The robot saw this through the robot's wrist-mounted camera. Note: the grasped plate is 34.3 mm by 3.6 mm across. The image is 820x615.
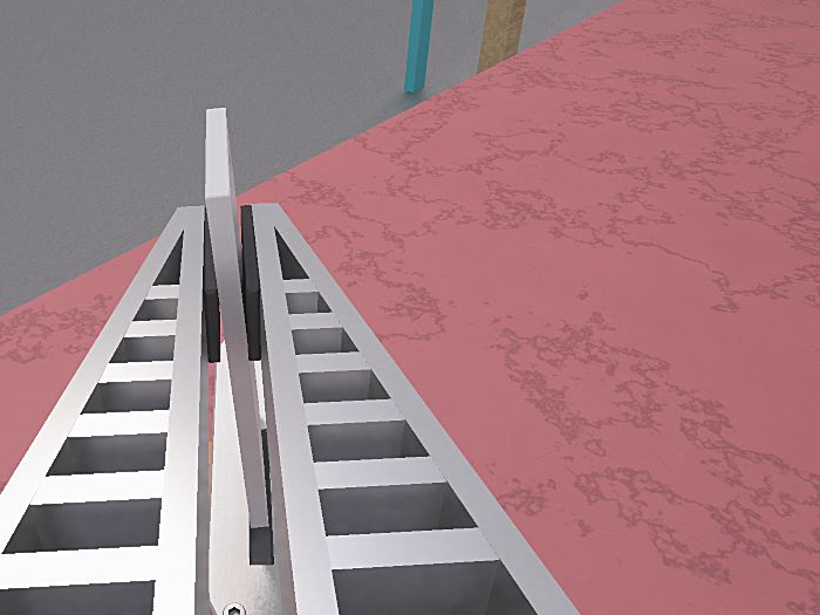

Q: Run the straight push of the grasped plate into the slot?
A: Not yet. Swing the grasped plate's rear end 3.8 deg right, pivoting on its bottom. Shift the grasped plate 0.8 mm right and 6.1 mm towards the camera. Then push it straight in.
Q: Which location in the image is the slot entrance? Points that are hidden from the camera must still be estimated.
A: (259,490)
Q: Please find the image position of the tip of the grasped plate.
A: (255,460)
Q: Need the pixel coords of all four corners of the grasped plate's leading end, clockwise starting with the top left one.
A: (244,405), (258,403), (268,526), (250,528)
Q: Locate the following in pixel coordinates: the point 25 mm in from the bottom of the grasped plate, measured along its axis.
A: (244,375)
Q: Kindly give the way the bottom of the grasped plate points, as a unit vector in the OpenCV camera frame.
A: [0.08, 0.83, 0.54]
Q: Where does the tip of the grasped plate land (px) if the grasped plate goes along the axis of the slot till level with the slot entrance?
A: (255,468)
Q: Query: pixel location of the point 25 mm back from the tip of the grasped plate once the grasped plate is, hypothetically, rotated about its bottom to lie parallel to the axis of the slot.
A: (253,374)
